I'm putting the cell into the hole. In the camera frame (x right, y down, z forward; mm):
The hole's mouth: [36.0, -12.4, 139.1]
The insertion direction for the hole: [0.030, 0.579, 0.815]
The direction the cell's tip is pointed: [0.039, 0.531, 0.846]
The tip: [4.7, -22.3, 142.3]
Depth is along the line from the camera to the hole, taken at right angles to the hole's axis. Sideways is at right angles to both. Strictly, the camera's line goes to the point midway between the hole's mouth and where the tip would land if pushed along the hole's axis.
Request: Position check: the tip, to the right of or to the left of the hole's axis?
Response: left

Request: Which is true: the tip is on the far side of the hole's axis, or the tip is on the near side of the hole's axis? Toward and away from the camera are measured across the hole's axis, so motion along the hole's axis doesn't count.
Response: far side

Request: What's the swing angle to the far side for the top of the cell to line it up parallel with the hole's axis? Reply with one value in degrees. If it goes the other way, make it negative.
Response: 3
